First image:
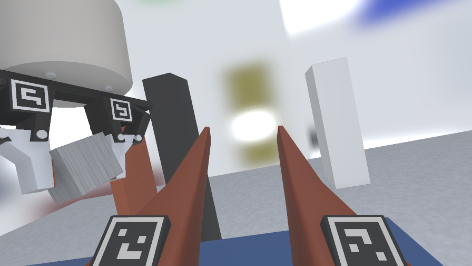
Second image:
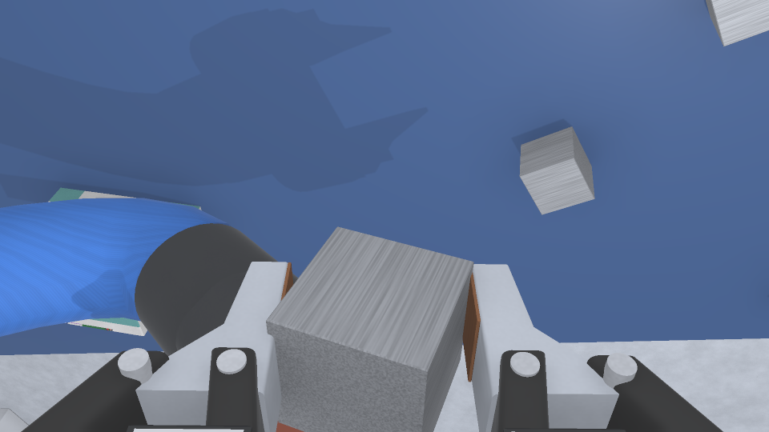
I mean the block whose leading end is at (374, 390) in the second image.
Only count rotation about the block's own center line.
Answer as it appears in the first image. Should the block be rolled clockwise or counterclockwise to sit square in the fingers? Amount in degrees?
21 degrees clockwise
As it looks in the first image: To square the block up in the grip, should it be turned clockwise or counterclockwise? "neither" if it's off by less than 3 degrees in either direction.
clockwise
